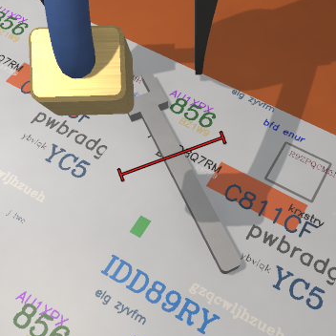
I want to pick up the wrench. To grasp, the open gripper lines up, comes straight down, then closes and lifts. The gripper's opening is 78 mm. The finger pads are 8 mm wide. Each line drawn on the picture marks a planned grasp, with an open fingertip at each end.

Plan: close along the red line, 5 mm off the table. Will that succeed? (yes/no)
yes
